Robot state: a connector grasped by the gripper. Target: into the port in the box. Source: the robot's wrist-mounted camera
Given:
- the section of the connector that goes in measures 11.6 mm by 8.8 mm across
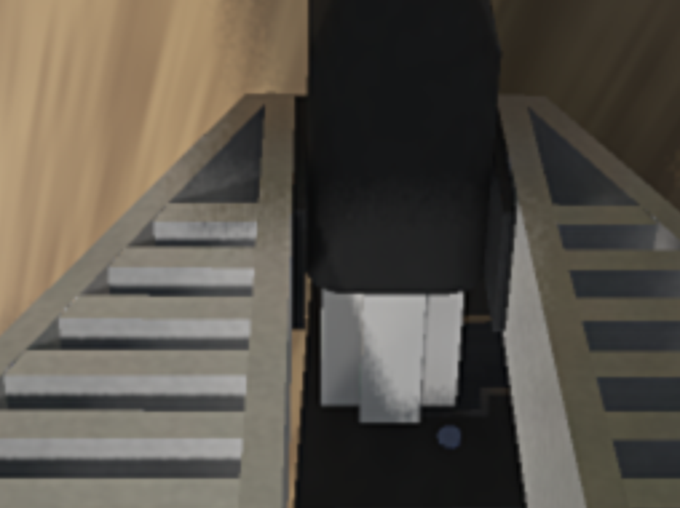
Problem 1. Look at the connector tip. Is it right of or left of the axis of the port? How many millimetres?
5.9 mm left
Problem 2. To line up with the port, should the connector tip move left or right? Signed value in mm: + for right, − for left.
5.9
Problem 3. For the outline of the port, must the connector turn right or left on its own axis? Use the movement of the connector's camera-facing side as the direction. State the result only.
Left
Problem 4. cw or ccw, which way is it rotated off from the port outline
ccw
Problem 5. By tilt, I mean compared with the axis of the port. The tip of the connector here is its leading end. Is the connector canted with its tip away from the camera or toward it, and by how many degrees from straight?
Tip toward the camera, 17°
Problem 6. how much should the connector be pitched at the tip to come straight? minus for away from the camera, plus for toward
-17°
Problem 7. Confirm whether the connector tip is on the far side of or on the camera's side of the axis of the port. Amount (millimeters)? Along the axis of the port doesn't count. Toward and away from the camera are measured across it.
3.0 mm to the camera's side
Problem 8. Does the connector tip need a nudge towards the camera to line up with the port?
No
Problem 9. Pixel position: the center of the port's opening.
(450, 355)
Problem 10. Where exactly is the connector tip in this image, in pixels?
(386, 382)
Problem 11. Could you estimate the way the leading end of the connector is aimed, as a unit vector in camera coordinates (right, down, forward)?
[-0.03, 0.83, 0.56]
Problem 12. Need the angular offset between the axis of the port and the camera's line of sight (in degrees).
33
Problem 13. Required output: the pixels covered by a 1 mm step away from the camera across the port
9.3
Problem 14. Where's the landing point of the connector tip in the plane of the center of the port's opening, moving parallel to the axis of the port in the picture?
(388, 392)
